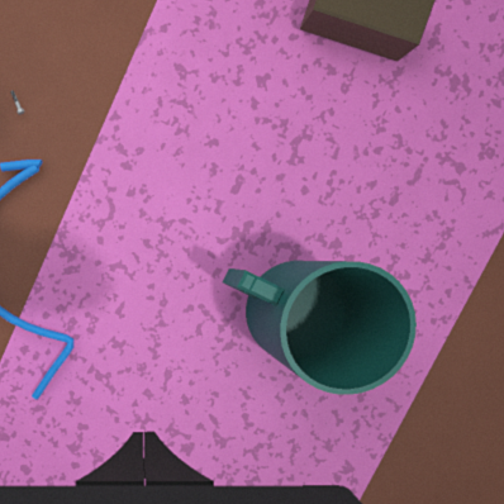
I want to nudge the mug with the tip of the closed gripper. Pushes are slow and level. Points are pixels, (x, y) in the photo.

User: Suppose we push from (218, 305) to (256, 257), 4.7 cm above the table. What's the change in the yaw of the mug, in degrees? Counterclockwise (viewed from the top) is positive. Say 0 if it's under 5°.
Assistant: -30
